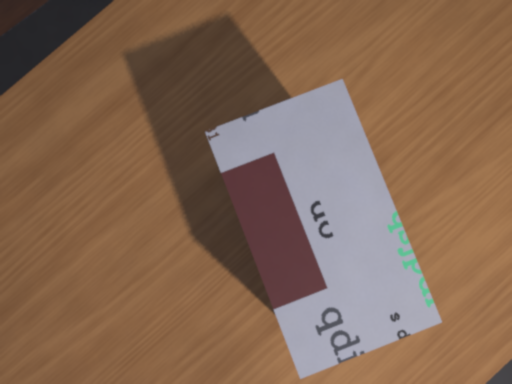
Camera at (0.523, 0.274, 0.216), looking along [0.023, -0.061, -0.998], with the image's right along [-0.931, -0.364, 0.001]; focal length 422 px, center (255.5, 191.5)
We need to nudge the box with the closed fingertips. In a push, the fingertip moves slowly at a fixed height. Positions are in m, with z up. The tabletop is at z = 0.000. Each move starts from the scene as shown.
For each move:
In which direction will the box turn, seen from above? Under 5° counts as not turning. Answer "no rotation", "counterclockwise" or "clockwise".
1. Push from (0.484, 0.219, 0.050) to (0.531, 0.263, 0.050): counterclockwise
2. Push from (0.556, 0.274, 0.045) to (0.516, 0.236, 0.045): clockwise
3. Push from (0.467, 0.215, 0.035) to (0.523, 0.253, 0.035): counterclockwise
